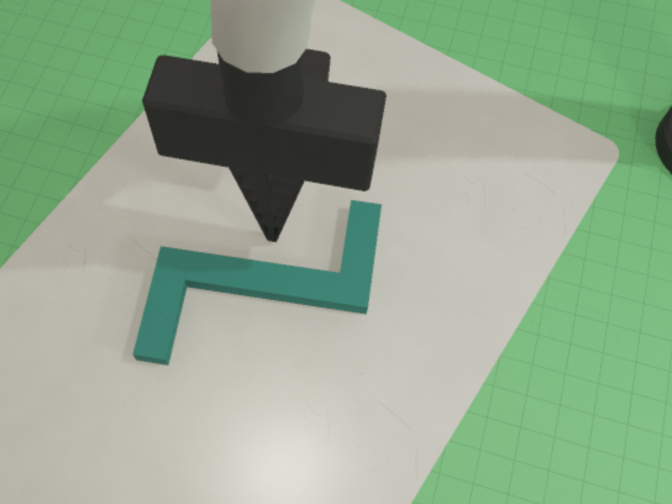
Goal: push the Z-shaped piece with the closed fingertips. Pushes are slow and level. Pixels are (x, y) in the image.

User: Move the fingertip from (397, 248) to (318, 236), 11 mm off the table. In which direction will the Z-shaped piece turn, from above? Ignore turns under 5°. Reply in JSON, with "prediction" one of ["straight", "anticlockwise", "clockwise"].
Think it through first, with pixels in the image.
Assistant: In the image, it goes mostly left.
The center of mass is at (262, 279).
The push's line passes above the center of mass.
Pushing left, above the center of mass, turns it counterclockwise.
Answer: {"prediction": "anticlockwise"}
